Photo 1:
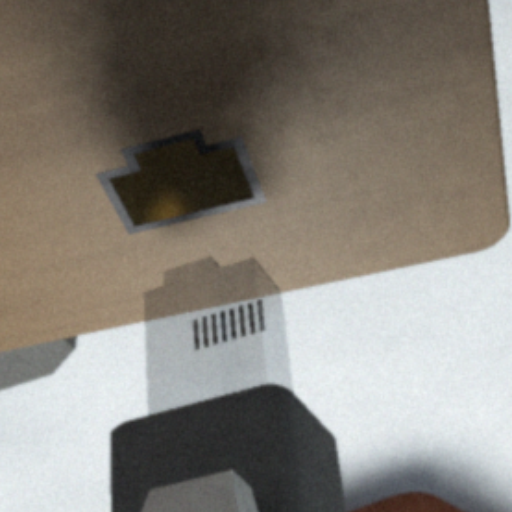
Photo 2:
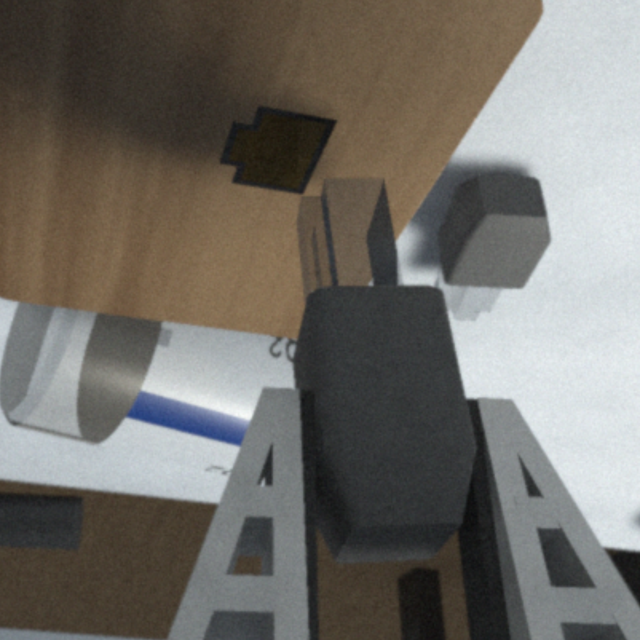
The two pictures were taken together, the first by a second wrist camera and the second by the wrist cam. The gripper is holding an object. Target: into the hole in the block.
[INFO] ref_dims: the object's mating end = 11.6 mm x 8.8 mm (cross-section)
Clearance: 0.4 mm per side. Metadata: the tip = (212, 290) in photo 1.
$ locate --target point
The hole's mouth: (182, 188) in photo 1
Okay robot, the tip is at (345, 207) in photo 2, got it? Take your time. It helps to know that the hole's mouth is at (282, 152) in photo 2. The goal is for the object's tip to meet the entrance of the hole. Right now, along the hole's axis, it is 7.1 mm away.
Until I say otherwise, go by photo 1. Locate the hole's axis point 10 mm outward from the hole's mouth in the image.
(185, 269)

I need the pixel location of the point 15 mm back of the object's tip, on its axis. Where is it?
(223, 430)

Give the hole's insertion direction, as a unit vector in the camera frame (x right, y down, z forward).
[0.01, -0.80, 0.61]

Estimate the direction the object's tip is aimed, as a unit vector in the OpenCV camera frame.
[-0.01, -0.84, 0.54]

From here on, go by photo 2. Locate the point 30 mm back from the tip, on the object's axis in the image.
(383, 465)

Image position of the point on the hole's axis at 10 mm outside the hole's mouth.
(282, 221)

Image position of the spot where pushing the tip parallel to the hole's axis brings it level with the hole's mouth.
(343, 160)

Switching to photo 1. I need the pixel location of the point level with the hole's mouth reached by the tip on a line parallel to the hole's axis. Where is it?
(209, 234)

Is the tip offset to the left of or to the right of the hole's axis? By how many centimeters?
right, 0.2 cm

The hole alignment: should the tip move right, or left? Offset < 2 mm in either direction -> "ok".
left

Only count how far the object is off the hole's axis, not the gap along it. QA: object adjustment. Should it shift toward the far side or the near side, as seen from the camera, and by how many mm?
Near side, 7 mm

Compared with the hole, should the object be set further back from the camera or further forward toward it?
Further forward

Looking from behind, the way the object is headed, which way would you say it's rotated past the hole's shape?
Counterclockwise.

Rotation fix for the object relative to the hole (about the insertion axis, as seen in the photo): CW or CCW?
CW

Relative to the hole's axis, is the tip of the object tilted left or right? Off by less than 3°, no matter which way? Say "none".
none

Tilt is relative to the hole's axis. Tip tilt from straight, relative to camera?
5° toward the camera.

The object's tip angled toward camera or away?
toward
